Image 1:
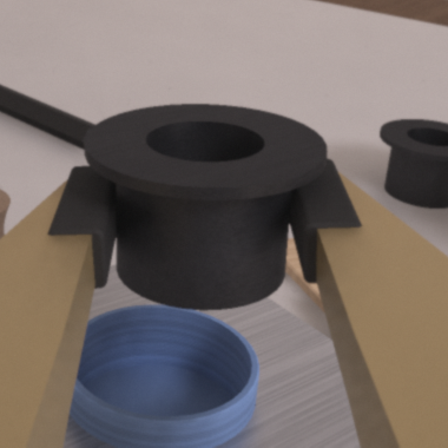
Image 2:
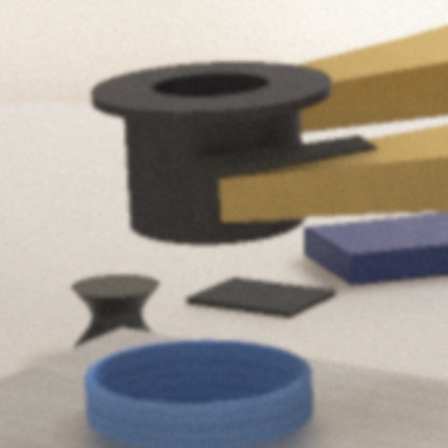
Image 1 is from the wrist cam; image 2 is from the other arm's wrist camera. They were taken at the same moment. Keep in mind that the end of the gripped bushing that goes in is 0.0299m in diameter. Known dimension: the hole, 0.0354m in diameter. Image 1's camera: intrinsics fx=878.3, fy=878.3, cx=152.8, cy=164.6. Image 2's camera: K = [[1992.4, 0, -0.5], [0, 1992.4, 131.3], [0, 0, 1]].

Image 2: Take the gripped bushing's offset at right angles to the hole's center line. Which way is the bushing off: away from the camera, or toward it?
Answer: away

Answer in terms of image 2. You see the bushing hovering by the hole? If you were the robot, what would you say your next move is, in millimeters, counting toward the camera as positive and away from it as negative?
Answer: +7 mm

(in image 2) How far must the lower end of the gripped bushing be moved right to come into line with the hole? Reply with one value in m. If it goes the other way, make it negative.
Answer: -0.004

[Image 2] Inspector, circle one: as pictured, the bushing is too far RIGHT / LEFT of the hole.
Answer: Right

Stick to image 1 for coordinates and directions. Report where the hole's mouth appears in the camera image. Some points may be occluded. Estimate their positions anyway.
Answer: [161, 356]

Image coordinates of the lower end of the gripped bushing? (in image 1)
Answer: [200, 266]

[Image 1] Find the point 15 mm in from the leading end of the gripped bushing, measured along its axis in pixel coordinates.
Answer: [203, 188]

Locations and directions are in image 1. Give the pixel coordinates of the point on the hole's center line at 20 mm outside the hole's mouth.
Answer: [167, 266]

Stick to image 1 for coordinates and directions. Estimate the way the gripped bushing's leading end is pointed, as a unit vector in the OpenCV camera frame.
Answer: [-0.01, 0.93, 0.37]

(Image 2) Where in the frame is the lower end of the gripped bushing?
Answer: [216, 221]

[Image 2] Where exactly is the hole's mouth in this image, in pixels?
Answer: [197, 370]

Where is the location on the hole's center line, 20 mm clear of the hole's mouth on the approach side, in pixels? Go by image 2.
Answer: [192, 255]

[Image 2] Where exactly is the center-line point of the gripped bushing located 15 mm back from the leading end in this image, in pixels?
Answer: [212, 135]

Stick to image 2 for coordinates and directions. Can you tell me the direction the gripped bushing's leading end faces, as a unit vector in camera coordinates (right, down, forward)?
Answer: [0.07, 0.97, 0.22]

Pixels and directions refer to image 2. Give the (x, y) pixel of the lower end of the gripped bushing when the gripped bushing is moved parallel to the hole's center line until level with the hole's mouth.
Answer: [222, 357]

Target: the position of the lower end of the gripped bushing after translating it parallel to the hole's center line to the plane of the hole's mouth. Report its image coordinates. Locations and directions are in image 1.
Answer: [190, 378]
